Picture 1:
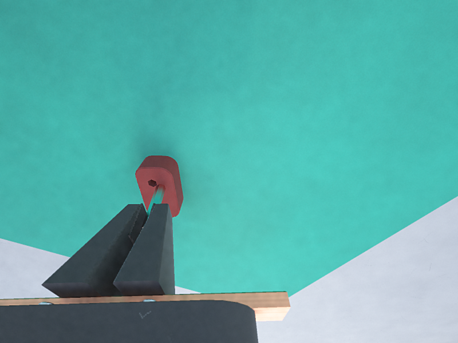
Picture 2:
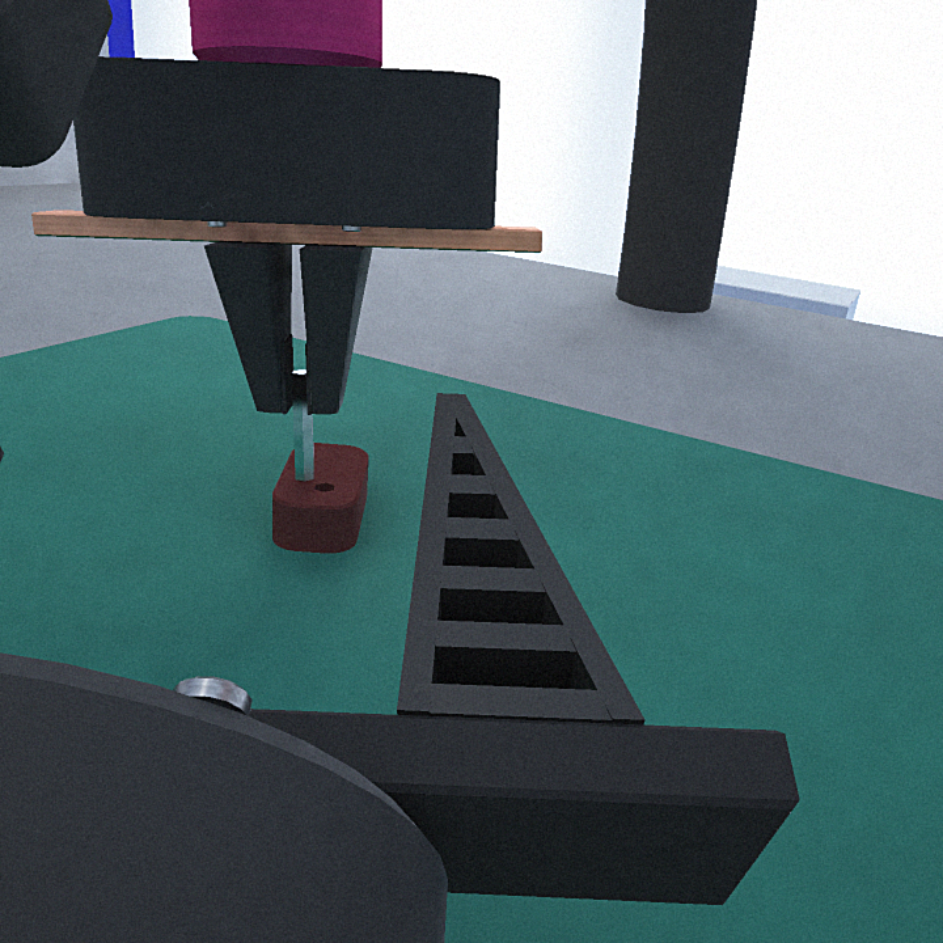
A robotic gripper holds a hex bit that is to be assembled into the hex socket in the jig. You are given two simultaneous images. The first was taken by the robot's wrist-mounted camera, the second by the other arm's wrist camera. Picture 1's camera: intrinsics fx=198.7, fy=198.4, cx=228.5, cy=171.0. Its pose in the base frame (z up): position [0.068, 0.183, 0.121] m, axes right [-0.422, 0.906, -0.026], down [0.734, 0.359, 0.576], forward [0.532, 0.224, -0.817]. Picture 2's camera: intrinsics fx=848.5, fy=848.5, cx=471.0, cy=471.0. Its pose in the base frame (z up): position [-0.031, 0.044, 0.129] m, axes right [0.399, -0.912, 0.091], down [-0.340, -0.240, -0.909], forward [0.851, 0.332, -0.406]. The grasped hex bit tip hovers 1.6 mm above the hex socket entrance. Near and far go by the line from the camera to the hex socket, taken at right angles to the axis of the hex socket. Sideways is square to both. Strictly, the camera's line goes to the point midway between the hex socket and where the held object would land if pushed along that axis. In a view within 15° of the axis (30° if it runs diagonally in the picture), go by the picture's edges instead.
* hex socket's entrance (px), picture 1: [152, 183]
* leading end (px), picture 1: [161, 186]
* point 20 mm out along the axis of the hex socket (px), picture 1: [141, 203]
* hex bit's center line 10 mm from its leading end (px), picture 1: [157, 197]
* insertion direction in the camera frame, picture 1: [0.03, -0.58, 0.82]
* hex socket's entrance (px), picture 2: [324, 487]
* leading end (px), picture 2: [304, 478]
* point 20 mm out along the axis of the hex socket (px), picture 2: [326, 425]
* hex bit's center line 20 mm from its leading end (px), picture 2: [302, 415]
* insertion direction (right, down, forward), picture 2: [-0.09, 0.91, 0.41]
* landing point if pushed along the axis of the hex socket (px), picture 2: [304, 483]
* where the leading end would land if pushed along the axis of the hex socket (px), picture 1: [161, 185]
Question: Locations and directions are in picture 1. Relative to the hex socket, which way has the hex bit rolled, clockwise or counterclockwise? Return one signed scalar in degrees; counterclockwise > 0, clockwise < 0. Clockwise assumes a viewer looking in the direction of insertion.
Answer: 6.8
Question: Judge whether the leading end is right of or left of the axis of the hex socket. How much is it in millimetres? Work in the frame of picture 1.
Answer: 6.2 mm right
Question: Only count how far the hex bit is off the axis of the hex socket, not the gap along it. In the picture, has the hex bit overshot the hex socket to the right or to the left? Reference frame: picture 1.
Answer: It has overshot to the right.
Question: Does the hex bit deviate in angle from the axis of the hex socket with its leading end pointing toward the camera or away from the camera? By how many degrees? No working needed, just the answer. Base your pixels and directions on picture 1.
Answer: 2.6° toward
